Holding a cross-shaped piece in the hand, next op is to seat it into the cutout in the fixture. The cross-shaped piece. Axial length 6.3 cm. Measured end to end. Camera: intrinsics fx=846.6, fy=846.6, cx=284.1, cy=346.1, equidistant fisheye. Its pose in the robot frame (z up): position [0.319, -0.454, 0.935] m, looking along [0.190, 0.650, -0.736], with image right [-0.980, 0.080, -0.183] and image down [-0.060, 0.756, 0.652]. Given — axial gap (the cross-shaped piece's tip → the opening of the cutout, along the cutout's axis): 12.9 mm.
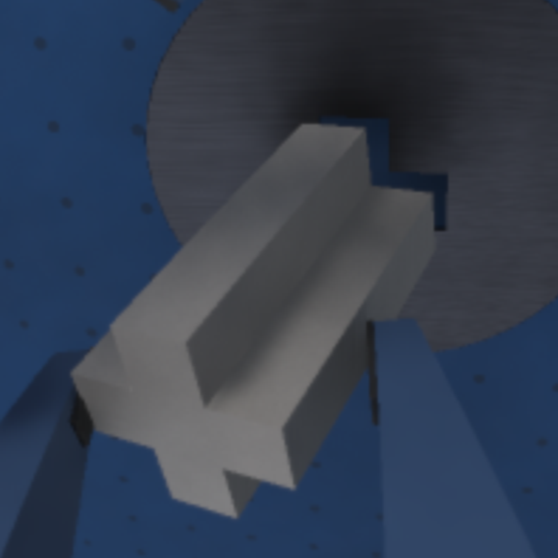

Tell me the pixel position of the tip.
[344, 209]
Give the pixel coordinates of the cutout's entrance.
[356, 199]
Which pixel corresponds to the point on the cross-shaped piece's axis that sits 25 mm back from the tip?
[289, 282]
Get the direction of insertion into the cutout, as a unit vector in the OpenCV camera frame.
[0.18, -0.65, 0.74]
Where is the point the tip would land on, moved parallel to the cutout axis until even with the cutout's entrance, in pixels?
[352, 178]
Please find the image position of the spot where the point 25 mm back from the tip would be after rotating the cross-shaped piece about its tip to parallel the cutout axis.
[326, 285]
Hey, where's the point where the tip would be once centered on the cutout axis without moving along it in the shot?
[349, 232]
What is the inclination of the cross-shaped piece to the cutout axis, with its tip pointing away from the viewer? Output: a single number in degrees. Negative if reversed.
-5
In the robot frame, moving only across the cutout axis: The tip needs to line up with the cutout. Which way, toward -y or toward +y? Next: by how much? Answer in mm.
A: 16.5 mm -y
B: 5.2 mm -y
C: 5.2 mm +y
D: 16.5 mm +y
C
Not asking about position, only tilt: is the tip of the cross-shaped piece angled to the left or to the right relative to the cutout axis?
Right
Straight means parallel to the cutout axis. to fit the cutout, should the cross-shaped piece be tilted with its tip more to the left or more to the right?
left
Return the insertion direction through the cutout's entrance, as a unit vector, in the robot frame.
[0.00, 0.00, -1.00]
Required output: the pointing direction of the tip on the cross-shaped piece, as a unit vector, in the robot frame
[-0.27, -0.02, -0.96]
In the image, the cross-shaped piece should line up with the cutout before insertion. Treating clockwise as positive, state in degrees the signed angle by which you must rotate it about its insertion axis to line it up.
+4°
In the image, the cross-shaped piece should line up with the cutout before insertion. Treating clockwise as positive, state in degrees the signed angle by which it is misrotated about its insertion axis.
-4°
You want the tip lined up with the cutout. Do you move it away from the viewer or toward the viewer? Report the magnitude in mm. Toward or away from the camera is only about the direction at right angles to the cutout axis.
4.9 mm away
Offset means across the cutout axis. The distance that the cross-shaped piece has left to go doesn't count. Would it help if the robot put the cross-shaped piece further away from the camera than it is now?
Yes
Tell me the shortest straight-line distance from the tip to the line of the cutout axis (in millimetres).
5.3
